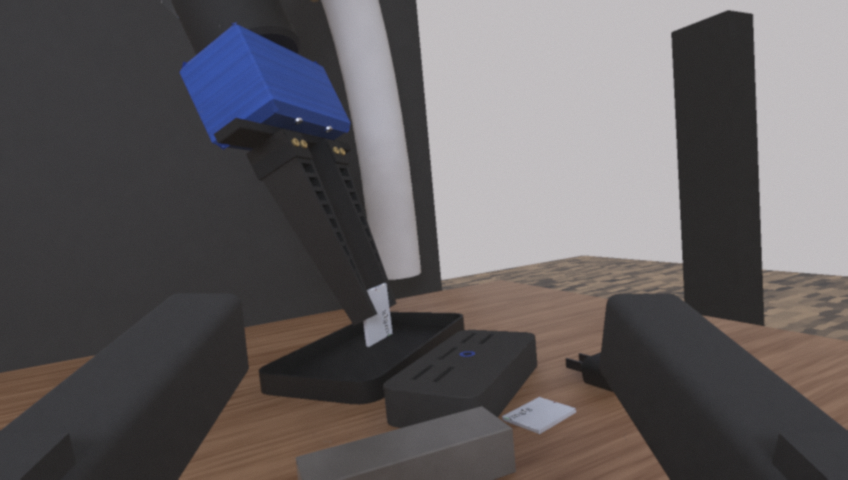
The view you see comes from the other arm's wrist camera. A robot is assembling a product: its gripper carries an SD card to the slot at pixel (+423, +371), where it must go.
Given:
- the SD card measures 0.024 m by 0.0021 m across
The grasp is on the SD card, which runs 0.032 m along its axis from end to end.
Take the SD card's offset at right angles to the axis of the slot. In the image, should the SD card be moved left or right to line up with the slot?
Right
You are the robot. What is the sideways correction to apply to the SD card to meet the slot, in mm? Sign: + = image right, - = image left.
+23.7 mm
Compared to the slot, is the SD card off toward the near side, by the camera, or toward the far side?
Toward the far side, 14.5 mm.
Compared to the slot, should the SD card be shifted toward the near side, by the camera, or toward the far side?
Toward the near side, 14.5 mm.
